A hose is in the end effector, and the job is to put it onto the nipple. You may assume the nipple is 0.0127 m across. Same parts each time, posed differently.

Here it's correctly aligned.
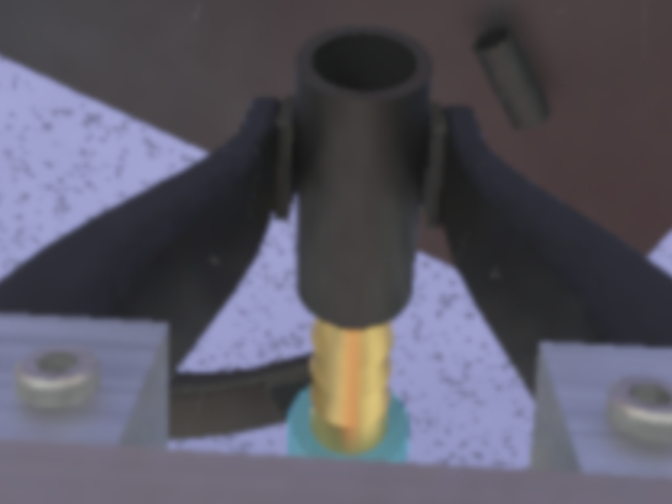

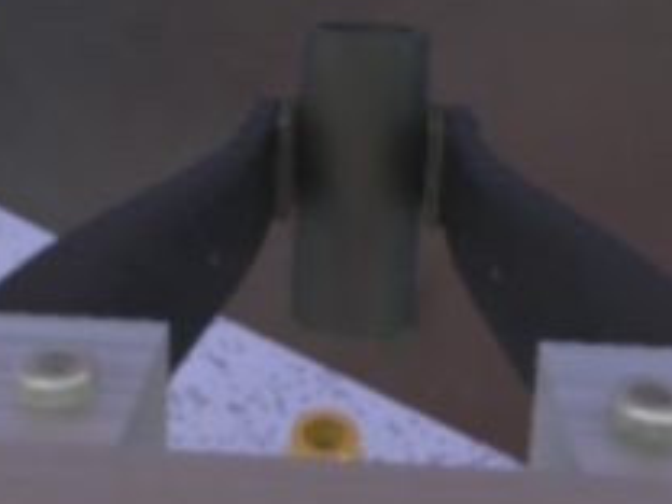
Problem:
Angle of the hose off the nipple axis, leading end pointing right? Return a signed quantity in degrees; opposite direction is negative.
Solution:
-1

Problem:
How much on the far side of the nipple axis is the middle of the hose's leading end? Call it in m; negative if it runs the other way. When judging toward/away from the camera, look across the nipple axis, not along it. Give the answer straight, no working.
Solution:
0.0013

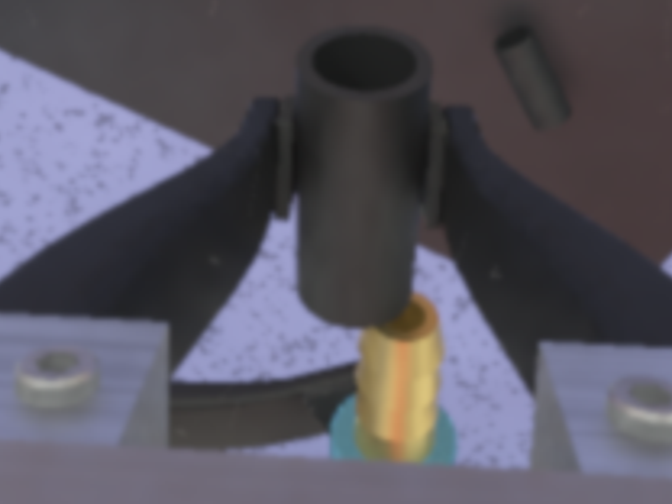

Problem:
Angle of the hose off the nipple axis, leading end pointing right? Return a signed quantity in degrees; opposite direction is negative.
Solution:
0

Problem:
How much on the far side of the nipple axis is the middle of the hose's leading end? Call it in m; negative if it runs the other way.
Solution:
0.0045

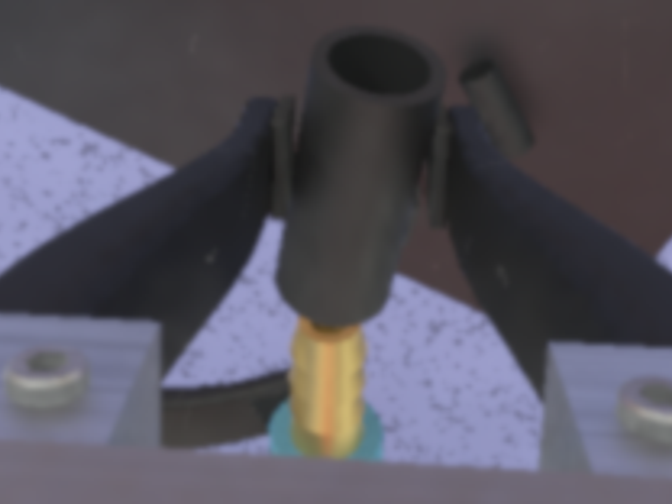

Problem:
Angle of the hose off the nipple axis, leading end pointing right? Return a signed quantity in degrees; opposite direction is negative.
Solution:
-8

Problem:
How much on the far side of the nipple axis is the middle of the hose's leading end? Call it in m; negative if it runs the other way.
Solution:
-0.0070

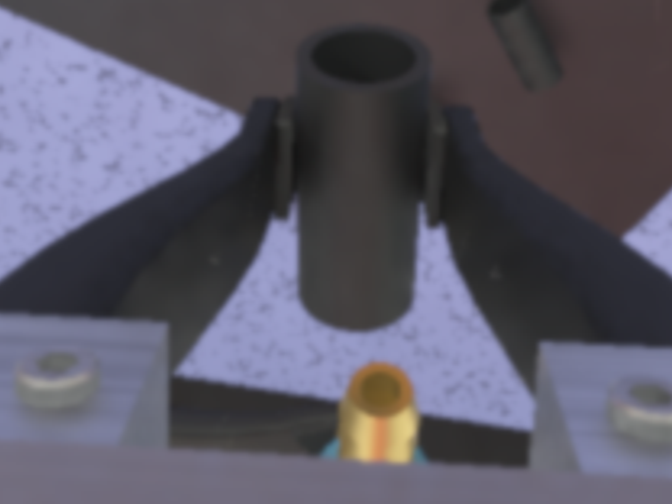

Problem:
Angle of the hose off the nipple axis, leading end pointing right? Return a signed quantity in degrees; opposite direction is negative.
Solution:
1

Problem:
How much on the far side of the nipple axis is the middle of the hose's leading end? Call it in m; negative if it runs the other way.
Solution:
0.0032

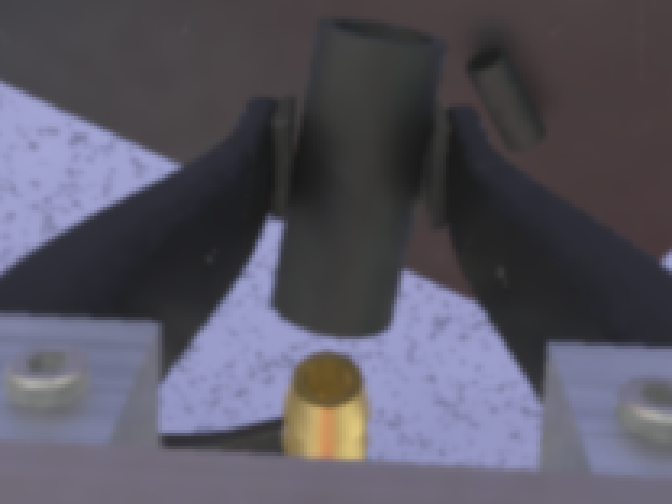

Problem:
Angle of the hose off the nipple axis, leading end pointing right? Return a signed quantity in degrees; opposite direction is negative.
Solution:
-8

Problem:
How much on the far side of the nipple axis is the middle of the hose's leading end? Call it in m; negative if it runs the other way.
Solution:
0.0038

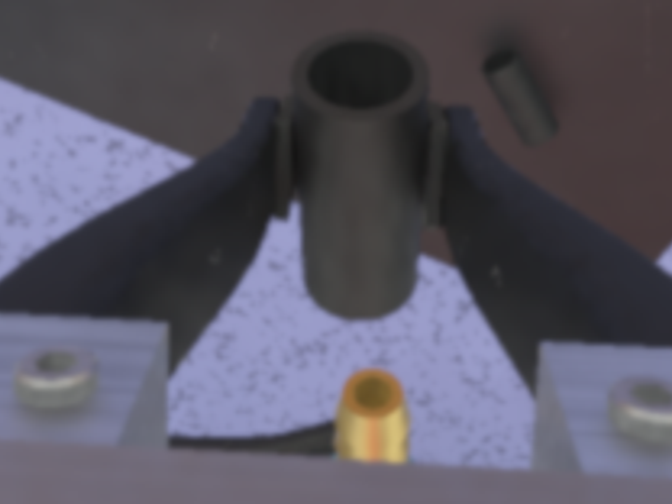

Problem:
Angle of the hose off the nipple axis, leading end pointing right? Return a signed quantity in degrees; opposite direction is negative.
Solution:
0

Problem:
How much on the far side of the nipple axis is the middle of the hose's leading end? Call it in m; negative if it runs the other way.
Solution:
0.0009

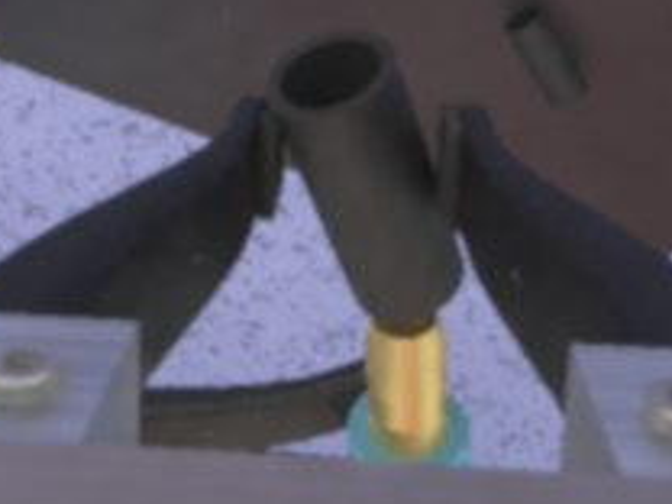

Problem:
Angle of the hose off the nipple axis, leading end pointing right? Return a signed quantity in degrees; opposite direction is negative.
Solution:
13

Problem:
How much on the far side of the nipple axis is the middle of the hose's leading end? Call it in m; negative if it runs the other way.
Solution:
0.0019
